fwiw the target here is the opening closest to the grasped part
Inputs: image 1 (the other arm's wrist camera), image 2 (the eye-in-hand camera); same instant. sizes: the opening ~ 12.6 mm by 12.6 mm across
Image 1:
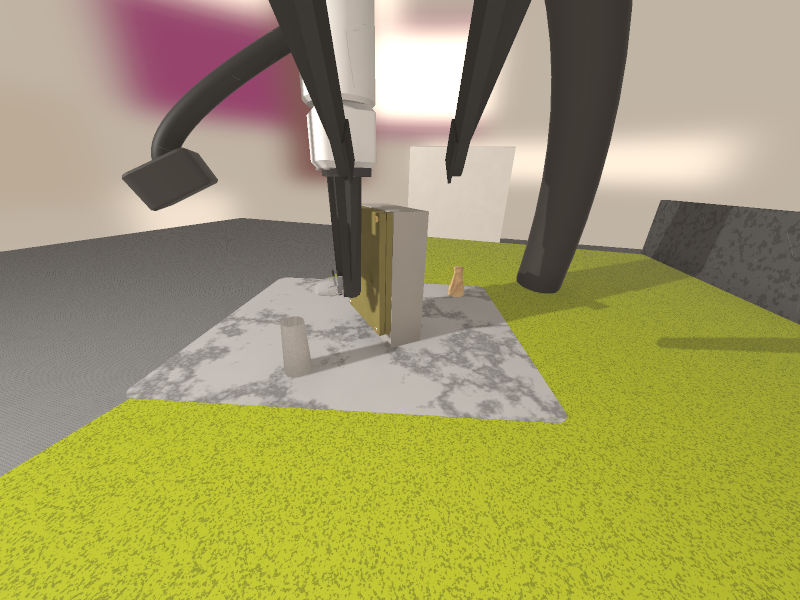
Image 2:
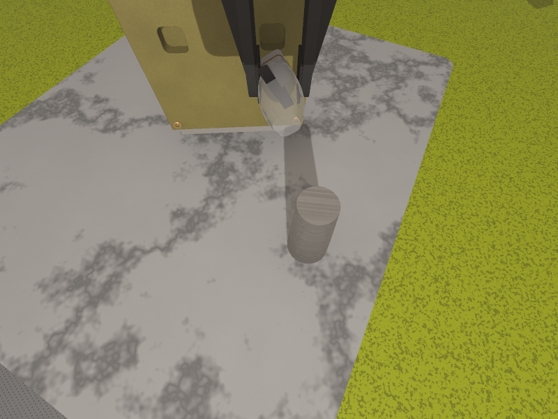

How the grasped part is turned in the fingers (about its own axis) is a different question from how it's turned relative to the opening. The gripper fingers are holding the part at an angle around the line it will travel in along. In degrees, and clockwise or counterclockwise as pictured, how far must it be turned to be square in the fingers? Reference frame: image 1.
28.7 degrees, clockwise
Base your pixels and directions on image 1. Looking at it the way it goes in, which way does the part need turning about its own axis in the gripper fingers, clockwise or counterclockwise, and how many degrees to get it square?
28.7° clockwise
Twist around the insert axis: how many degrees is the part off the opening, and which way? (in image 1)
28.6°, counterclockwise
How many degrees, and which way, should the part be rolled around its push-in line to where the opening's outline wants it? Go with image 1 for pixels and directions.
28.6° clockwise.
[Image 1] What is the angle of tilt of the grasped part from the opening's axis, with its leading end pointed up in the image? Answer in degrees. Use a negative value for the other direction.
0.7
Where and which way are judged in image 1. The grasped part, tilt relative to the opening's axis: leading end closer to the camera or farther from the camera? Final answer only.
farther
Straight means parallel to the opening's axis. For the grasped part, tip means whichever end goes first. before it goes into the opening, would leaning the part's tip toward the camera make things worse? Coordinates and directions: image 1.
no
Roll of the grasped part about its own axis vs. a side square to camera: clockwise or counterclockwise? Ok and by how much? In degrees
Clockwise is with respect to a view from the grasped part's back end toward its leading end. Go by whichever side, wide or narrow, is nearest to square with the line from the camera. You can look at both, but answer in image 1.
Unclear from this view: probably between 7.0° clockwise and 35.0° counterclockwise. A closer look or another angle would help.
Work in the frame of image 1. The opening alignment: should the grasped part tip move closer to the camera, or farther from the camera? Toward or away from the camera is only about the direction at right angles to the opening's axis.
closer
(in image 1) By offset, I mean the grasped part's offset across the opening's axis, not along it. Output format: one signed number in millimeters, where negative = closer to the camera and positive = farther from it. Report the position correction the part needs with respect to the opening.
-1
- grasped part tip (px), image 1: (358, 282)
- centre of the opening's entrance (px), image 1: (371, 276)
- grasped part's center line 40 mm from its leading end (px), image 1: (319, 288)
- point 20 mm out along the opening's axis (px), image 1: (352, 279)
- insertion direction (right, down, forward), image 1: [0.88, -0.16, 0.45]
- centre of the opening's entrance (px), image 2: (272, 37)
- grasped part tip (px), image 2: (274, 63)
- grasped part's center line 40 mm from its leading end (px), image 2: (285, 121)
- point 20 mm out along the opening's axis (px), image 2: (274, 62)
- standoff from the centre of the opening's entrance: 14 mm
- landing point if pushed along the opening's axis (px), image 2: (272, 46)
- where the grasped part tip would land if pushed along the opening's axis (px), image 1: (371, 280)
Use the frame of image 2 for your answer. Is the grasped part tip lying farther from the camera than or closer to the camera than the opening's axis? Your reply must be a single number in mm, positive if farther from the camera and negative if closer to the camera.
4
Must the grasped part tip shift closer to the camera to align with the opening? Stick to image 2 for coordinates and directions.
yes
